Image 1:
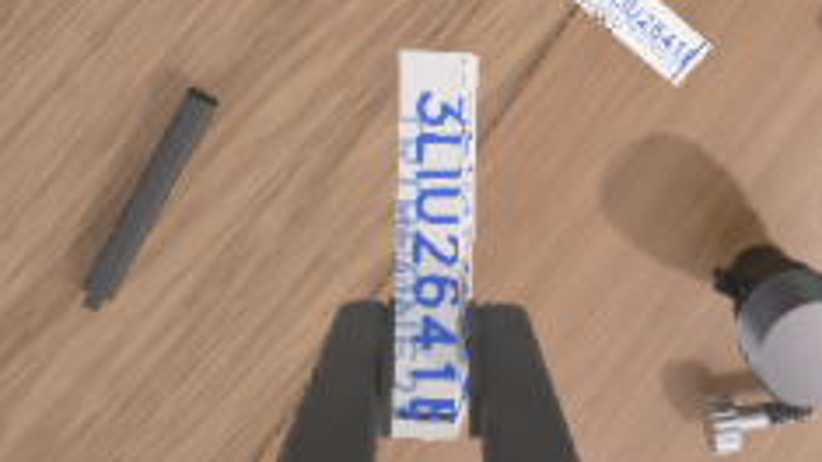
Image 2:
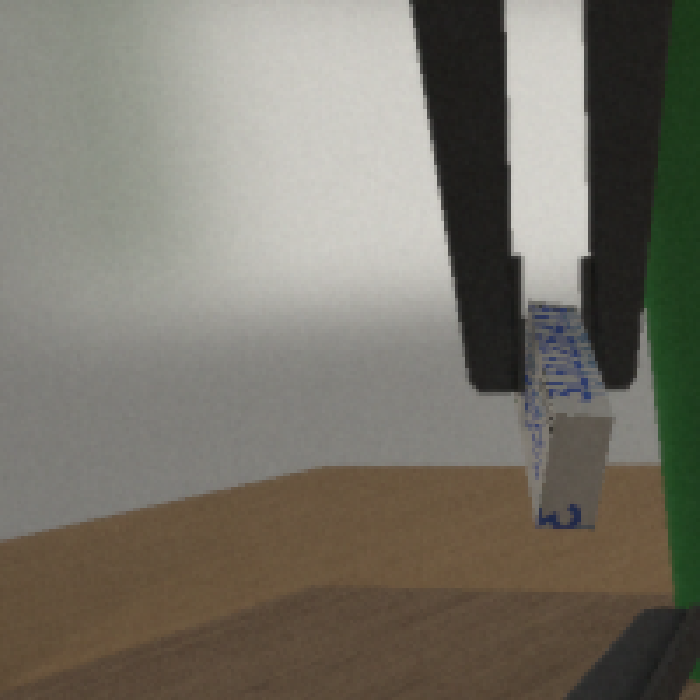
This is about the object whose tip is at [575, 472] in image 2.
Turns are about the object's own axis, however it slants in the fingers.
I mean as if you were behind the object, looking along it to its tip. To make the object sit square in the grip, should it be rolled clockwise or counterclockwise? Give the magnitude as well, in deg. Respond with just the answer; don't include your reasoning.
Clockwise, 7°
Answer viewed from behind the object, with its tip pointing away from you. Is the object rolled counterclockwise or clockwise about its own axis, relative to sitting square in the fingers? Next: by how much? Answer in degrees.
Counterclockwise, 7°
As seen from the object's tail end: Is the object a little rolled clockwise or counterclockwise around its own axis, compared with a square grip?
Counterclockwise
